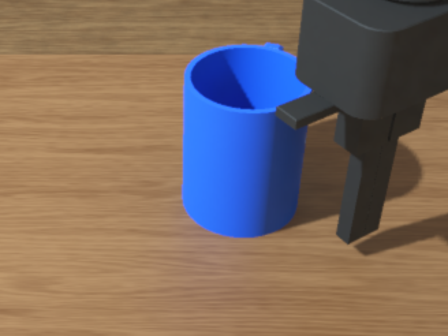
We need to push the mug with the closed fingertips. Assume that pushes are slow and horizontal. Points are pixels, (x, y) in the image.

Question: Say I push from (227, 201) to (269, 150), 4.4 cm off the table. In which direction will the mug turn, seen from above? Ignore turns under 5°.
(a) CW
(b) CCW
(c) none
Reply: b
